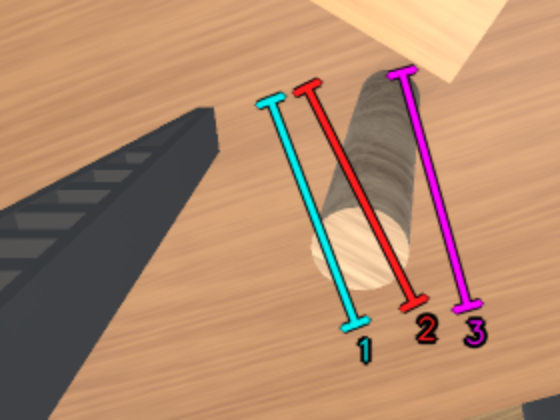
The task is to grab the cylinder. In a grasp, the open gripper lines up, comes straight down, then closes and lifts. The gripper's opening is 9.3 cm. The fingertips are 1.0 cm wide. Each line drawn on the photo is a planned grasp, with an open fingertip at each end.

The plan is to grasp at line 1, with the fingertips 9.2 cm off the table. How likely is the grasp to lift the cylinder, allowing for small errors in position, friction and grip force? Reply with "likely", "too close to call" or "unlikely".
unlikely
